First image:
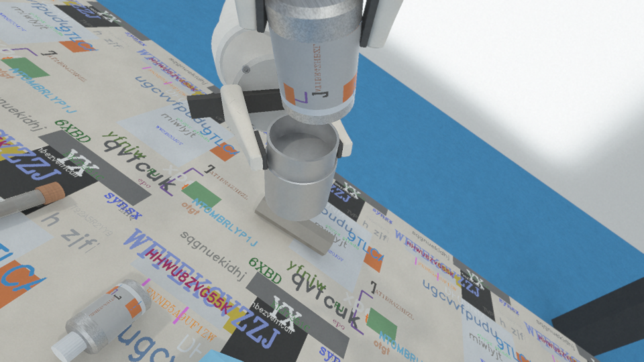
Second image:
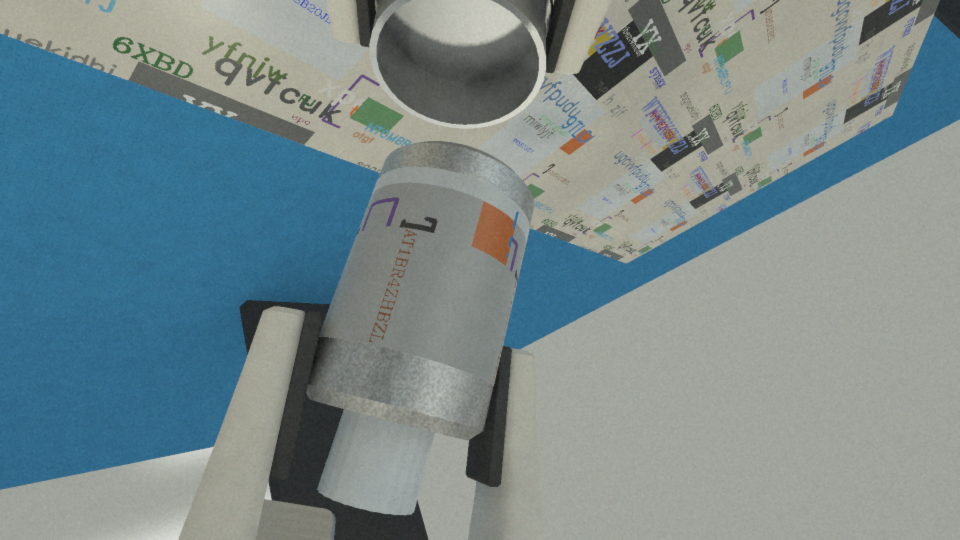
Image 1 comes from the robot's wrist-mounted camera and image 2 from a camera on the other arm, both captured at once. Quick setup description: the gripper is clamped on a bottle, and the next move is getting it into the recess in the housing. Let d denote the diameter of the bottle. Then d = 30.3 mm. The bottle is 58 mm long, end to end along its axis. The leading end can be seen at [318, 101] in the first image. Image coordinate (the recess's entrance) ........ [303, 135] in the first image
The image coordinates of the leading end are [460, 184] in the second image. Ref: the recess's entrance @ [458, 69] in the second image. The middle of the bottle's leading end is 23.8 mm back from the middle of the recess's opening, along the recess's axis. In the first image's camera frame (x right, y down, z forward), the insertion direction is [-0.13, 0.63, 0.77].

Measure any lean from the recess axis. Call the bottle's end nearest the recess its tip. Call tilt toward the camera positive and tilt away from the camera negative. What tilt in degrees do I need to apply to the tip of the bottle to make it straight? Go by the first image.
+7°
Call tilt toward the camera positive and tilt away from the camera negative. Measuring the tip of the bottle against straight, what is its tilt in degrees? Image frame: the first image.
-7°
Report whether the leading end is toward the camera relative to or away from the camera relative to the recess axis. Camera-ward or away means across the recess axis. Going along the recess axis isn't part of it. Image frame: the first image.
Toward
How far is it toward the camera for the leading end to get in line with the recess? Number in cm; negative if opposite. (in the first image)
-0.43
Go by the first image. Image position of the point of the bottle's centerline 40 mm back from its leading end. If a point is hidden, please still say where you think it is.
[314, 3]
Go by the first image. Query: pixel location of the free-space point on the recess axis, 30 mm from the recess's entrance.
[309, 81]
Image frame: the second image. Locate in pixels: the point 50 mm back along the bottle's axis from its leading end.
[381, 448]
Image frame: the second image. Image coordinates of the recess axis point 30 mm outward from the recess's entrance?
[445, 193]
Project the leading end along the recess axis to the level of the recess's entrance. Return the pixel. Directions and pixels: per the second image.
[468, 91]
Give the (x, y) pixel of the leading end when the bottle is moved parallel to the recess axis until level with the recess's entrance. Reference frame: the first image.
[312, 142]
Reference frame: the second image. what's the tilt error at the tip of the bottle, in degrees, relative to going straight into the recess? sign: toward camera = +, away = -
+4°
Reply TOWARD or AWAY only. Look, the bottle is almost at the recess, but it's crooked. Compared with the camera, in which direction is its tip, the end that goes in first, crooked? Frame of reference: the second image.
TOWARD
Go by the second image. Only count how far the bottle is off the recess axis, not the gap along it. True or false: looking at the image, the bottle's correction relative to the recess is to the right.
False
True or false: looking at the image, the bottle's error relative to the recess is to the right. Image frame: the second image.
True
